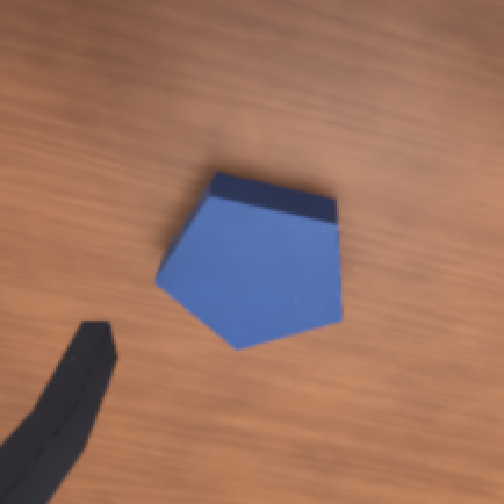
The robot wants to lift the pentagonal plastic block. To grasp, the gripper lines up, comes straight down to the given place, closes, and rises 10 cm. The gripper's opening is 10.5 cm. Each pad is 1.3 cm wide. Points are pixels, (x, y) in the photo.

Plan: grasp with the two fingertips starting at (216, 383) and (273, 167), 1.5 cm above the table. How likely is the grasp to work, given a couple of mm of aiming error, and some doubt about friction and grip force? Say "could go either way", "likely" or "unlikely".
could go either way
